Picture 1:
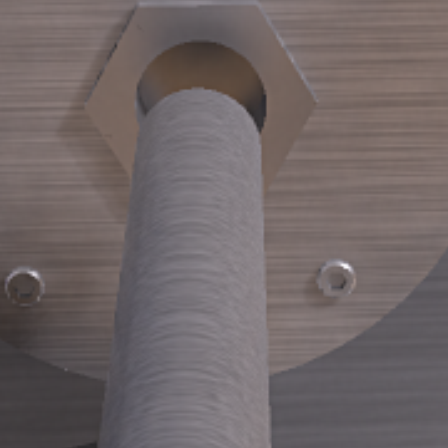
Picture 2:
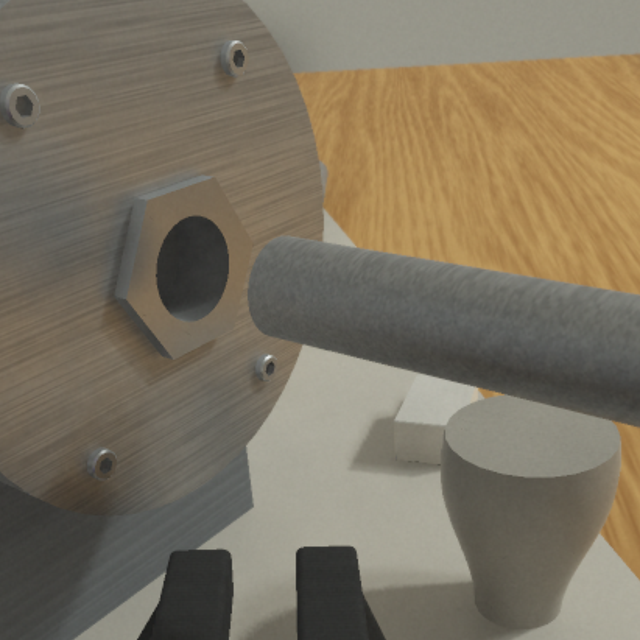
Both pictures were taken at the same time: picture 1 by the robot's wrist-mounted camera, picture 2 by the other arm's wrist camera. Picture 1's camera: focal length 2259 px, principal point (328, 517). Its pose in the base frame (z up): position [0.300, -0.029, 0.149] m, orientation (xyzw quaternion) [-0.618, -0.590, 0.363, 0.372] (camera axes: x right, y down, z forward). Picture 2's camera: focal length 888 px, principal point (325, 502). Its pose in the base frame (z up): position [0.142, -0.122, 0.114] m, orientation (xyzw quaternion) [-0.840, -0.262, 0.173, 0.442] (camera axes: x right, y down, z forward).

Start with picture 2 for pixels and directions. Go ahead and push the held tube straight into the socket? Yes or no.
Yes. It's lined up and straight, so guide it straight in.
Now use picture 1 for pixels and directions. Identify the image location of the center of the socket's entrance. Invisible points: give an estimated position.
(200, 105)
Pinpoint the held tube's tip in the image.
(198, 149)
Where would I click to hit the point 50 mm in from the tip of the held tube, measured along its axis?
(190, 328)
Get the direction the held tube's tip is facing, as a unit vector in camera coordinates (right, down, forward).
[-0.04, -0.46, 0.89]
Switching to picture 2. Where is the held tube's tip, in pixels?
(280, 287)
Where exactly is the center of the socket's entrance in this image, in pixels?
(194, 269)
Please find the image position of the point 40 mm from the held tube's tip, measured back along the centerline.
(559, 344)
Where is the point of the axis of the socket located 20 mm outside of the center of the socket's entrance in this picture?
(303, 292)
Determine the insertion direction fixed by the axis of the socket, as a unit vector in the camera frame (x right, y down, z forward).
[-0.80, -0.29, 0.52]
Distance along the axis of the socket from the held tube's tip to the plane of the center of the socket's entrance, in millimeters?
16 mm
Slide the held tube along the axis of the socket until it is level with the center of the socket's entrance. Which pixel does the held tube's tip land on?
(193, 269)
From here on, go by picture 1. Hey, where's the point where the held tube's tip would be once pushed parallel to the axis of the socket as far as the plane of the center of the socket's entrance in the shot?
(200, 104)
